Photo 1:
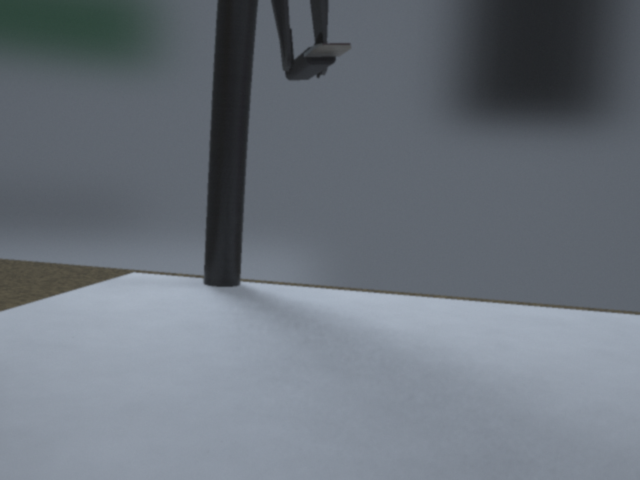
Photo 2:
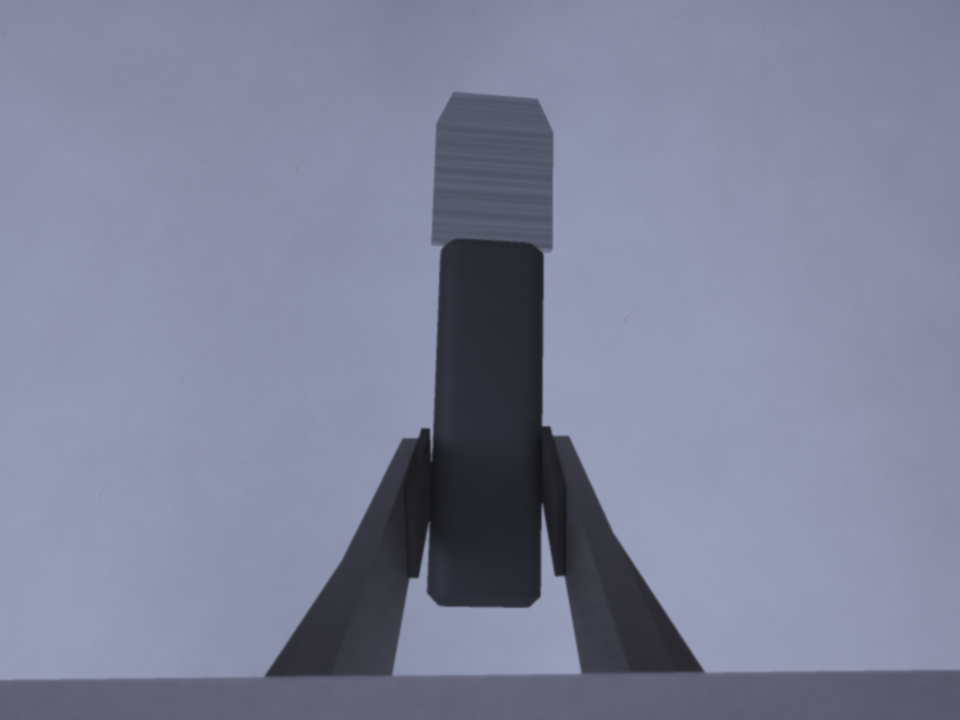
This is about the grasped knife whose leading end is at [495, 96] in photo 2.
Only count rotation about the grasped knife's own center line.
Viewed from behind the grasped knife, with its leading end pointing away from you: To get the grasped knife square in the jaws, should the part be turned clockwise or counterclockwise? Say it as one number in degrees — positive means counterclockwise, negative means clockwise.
7
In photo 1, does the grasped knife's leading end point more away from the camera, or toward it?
Toward
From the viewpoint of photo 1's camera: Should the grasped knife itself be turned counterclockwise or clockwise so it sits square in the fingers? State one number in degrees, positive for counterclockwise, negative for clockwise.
-7
